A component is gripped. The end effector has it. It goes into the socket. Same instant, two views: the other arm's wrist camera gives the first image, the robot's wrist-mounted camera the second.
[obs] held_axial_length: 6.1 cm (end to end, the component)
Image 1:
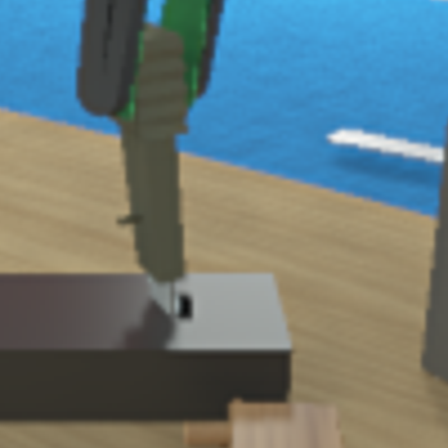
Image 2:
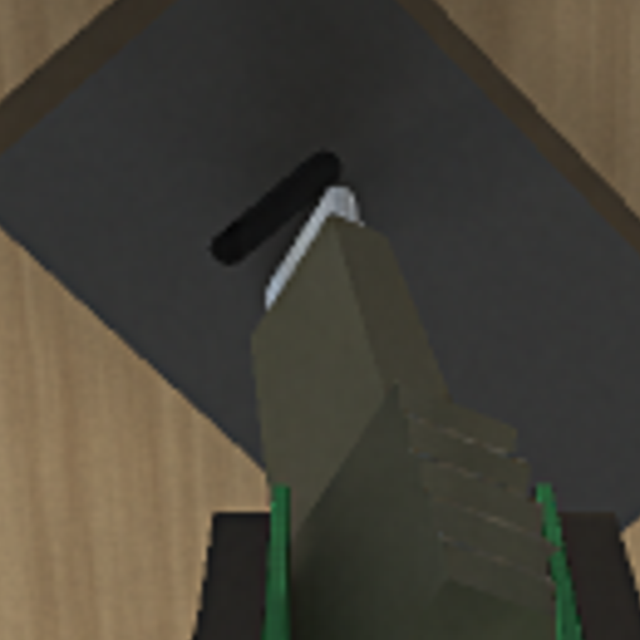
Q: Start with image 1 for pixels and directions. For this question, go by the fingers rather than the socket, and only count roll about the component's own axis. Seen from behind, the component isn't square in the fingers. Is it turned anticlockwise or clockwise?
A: clockwise
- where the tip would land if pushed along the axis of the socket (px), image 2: [307, 239]

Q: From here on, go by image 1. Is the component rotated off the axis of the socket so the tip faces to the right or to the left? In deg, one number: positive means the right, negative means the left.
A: 7

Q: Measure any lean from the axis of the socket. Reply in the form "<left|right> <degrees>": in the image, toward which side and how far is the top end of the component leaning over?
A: left 7
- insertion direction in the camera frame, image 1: [-0.09, 0.89, 0.46]
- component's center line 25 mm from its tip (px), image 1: [153, 194]
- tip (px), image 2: [307, 244]
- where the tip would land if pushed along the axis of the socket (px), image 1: [164, 306]
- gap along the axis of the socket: 1 mm
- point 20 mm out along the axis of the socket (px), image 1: [186, 220]

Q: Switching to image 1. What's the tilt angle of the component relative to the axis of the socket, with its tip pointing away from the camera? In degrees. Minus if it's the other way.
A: 0
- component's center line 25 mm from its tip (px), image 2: [346, 403]
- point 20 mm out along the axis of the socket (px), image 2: [284, 312]

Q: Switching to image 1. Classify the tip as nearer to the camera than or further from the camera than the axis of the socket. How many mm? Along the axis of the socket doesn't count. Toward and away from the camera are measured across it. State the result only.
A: 0 mm
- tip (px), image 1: [164, 302]
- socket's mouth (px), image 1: [184, 306]
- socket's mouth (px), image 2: [276, 208]
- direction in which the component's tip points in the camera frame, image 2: [-0.14, -0.39, 0.91]

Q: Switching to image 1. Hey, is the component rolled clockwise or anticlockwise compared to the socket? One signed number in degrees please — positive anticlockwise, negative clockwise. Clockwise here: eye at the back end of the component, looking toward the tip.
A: 19

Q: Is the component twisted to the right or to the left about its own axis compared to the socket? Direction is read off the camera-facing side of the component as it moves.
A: right

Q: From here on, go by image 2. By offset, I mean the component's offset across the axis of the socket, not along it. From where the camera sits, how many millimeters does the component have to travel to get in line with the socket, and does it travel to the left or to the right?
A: 3 mm, to the left

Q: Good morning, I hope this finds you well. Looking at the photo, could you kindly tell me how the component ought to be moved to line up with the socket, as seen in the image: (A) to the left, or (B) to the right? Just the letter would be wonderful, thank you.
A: A

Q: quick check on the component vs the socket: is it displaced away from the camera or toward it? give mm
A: away from the camera, 3 mm

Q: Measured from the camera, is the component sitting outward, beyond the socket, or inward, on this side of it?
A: Outward

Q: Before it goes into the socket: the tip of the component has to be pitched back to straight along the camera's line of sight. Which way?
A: Away from the lens

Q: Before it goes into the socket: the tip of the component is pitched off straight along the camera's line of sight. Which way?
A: Toward the lens

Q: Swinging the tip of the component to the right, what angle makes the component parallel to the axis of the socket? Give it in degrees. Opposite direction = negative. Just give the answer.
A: 4

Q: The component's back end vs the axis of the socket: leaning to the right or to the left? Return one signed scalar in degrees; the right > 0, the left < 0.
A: 4
